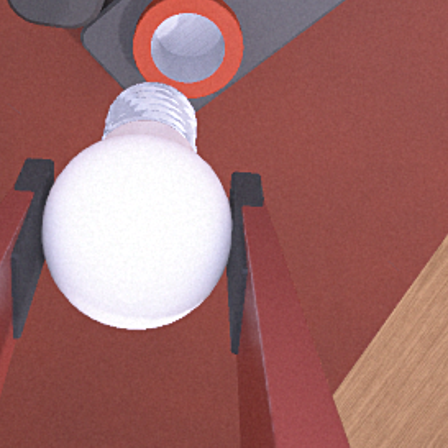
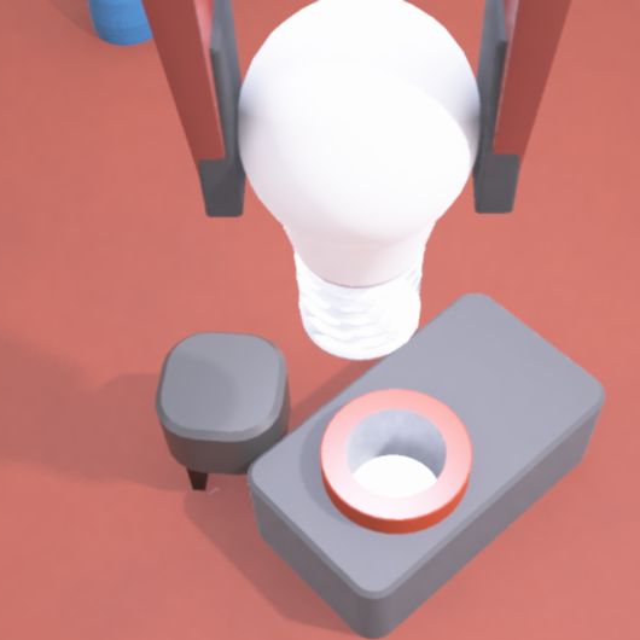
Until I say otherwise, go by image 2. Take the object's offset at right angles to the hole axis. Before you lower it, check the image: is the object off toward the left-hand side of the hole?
Yes

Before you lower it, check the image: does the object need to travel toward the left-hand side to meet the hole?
No

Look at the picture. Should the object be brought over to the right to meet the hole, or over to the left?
right
